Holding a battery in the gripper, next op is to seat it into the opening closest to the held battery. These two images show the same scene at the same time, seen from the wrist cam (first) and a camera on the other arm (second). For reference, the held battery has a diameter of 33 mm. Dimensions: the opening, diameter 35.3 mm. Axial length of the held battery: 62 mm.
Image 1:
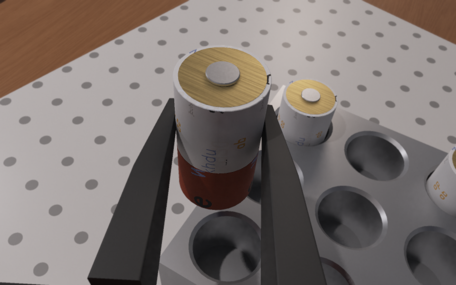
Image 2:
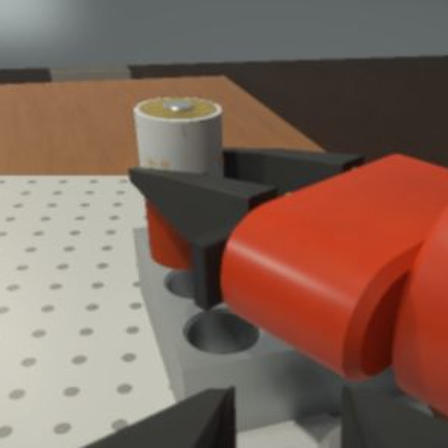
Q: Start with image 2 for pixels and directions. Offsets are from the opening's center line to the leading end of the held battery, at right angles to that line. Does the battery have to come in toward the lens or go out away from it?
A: in
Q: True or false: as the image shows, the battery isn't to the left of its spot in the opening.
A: False
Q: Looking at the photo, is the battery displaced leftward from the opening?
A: Yes
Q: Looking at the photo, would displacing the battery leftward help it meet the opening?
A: No
